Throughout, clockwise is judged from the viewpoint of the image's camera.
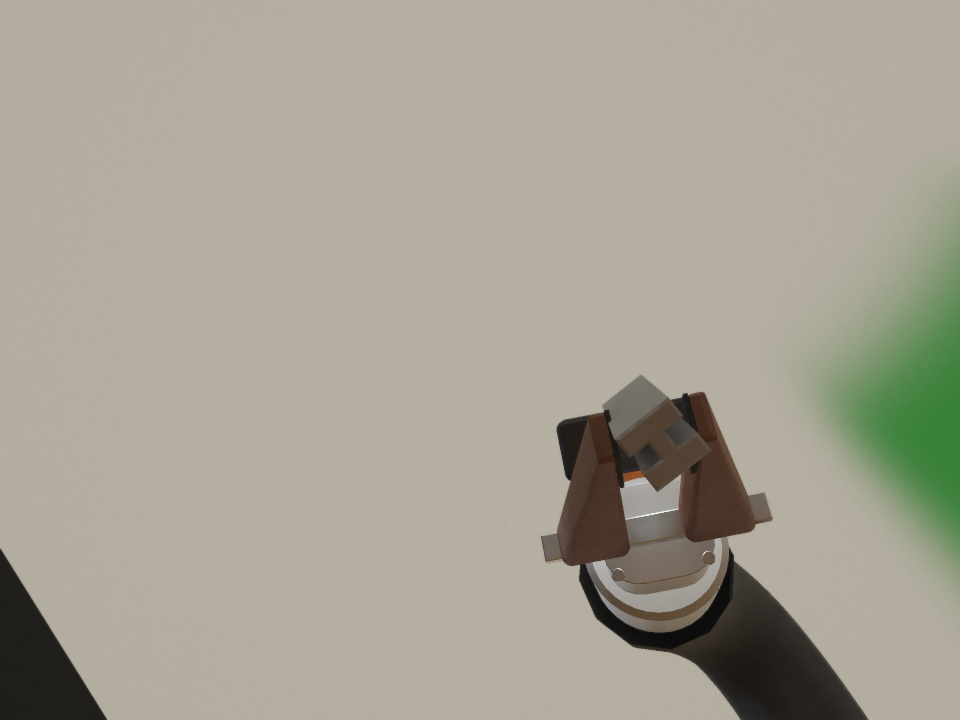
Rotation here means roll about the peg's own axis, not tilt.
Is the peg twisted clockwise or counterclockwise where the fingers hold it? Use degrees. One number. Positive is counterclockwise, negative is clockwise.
26
